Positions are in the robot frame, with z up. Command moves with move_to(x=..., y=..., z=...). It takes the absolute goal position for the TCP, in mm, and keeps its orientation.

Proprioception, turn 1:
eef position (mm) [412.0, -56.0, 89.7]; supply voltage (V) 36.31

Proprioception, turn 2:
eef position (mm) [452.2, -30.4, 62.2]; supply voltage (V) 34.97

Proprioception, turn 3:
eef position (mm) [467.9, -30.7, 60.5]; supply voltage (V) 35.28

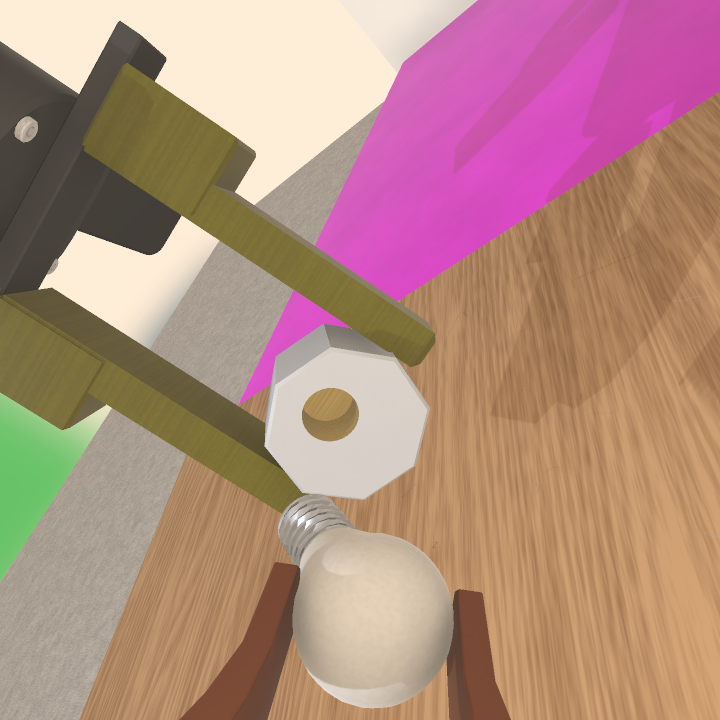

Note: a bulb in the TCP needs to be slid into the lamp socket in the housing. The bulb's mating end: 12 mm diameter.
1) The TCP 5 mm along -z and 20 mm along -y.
move_to(x=467.9, y=-50.7, z=55.5)

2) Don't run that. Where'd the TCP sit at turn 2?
[452.2, -30.4, 62.2]
